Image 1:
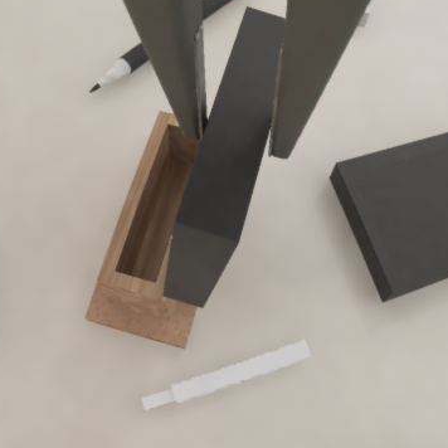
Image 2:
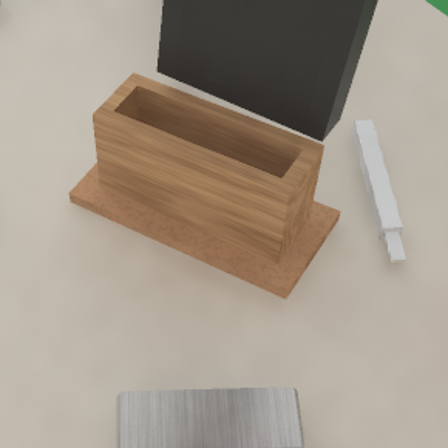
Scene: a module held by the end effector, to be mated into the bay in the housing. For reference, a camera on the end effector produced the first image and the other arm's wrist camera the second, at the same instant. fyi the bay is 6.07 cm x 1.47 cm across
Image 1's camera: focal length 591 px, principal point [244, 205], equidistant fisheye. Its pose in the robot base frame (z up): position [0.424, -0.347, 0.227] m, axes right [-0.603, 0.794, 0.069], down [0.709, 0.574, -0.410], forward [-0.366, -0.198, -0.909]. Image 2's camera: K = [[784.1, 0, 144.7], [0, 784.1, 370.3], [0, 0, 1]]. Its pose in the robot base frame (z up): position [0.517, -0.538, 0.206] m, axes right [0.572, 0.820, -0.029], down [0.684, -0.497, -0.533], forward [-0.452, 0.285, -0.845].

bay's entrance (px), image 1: [161, 198]
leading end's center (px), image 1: [207, 220]
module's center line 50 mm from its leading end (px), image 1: [226, 161]
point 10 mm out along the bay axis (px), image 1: [160, 186]
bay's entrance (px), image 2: [206, 129]
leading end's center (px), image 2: [246, 95]
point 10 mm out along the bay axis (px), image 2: [207, 103]
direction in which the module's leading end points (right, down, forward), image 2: [-0.07, 0.59, 0.81]
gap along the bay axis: 2.3 mm
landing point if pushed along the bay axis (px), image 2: [246, 101]
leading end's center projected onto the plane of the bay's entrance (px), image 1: [207, 223]

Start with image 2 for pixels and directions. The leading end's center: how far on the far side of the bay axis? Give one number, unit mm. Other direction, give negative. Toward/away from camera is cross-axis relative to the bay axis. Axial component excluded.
14.2

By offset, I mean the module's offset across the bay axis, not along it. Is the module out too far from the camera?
Yes

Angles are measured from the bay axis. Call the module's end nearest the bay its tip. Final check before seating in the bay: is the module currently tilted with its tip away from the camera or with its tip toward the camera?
It is tilted with its tip 4° toward the camera.

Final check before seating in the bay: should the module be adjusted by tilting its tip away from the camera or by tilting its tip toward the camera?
It should be adjusted by tilting its tip 4° away from the camera.

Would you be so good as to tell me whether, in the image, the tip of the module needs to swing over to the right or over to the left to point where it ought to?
It needs to swing 5° over to the right.

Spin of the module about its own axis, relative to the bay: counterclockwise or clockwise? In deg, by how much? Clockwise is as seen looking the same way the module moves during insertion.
0 degrees

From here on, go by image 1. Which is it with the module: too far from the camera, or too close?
Too close to the camera, 10.5 mm.

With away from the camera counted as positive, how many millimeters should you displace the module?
10.5 mm

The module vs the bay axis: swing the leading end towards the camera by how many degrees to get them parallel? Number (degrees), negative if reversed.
5

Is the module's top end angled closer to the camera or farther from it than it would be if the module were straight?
It's angled closer to the camera.
